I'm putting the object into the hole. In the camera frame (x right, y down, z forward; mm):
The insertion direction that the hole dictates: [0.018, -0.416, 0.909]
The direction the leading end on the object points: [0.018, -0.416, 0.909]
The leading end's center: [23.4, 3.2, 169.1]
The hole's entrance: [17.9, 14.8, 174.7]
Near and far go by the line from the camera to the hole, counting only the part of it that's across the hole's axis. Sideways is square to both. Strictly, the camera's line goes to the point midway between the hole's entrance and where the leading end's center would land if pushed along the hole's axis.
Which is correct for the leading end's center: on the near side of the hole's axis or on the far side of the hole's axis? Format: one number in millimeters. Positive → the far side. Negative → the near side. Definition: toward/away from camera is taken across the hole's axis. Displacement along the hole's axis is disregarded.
-11.4
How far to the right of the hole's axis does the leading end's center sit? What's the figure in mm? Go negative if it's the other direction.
8.2
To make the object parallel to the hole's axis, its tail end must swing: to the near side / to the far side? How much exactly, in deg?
0 deg
